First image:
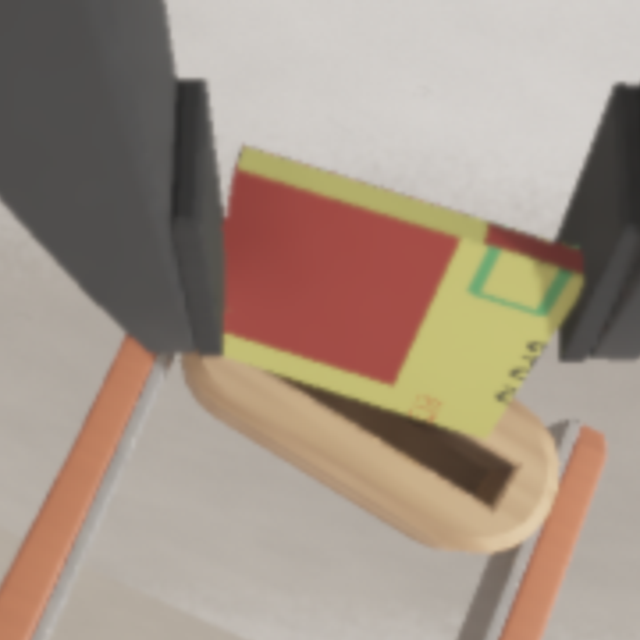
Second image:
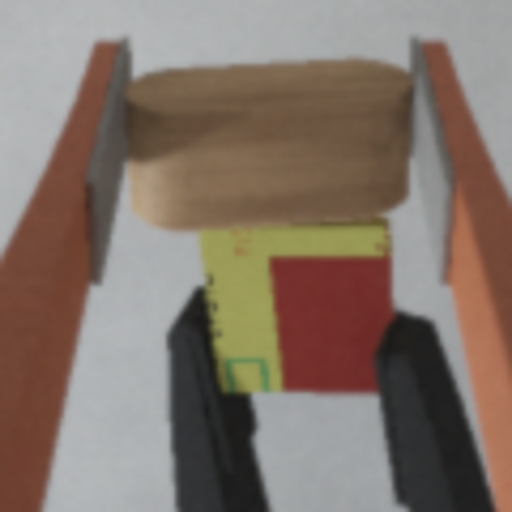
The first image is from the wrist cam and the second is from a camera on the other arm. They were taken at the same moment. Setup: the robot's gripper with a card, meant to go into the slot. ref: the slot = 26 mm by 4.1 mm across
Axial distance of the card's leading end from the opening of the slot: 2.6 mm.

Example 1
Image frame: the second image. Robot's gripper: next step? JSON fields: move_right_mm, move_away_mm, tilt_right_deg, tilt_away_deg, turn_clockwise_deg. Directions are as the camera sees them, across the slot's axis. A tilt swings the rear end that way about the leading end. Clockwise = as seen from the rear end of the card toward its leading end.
{"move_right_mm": -2.5, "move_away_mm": -0.5, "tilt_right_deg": -4, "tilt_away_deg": -16, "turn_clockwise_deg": 13}
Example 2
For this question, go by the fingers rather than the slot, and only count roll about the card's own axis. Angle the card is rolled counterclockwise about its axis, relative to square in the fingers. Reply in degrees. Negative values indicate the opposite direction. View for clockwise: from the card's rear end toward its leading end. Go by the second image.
-15
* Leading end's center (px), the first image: (346, 383)
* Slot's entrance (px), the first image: (369, 403)
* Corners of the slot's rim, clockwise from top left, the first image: (247, 300), (516, 465), (492, 508), (221, 342)
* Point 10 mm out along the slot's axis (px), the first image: (384, 395)
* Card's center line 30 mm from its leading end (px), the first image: (408, 223)
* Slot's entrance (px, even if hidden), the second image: (272, 205)
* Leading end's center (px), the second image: (293, 221)
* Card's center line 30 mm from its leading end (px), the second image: (307, 378)
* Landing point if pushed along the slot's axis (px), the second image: (293, 203)
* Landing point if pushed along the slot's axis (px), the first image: (343, 386)
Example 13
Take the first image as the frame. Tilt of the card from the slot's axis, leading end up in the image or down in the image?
Down
